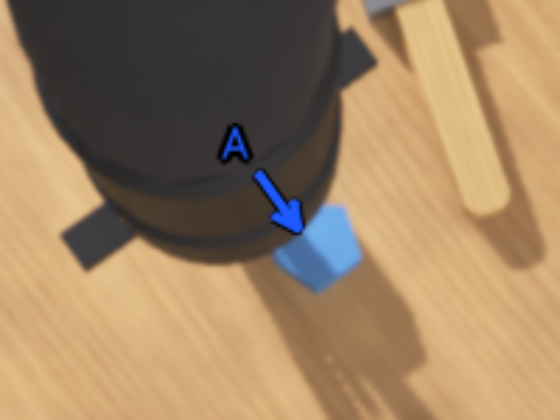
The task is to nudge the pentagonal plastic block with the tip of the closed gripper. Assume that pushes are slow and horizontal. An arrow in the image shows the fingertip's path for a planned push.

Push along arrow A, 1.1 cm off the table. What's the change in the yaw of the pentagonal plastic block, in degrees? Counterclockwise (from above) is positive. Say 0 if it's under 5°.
0
